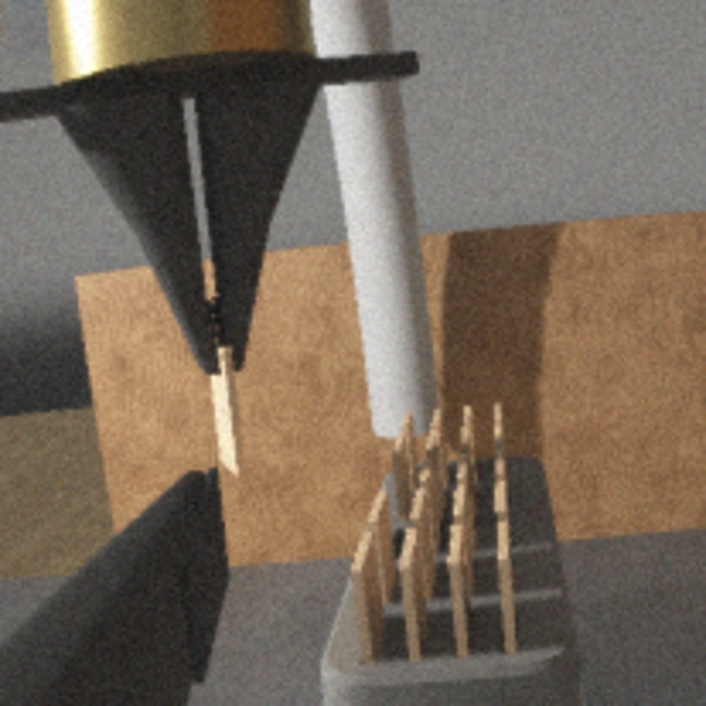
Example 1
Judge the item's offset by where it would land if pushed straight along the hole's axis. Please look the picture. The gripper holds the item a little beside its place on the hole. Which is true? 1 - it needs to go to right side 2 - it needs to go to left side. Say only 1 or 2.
1

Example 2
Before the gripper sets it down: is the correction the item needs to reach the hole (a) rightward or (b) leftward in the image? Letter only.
a

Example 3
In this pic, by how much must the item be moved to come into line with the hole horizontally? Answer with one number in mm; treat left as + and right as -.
-39.3 mm
